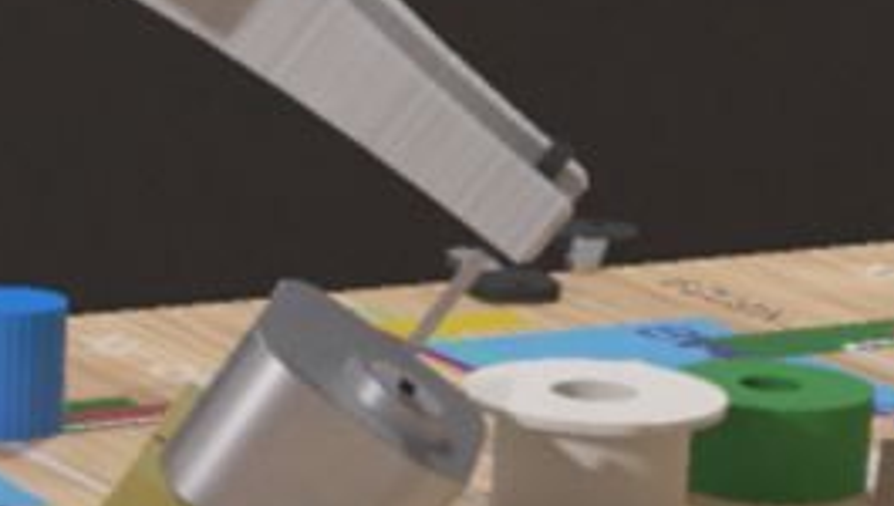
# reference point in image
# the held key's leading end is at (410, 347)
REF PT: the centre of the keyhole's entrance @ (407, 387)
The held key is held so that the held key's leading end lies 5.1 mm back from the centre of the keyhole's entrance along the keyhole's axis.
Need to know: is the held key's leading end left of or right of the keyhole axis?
Left
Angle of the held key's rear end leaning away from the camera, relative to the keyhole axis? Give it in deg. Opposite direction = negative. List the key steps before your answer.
If it were straight, the held key would be seen about 76° from end-on
It's seen about 62° from end-on
Its rear end leans 76 - 62 = 14° closer to the camera, so its tip points farther from the camera
Answer: -14
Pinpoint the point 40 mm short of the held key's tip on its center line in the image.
(548, 168)
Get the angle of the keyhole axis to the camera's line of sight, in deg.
75°
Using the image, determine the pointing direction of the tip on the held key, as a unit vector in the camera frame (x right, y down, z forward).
[-0.50, 0.68, 0.54]
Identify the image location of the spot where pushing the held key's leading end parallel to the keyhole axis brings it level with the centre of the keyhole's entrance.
(392, 372)
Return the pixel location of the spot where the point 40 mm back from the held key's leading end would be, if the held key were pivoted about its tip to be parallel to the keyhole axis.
(556, 151)
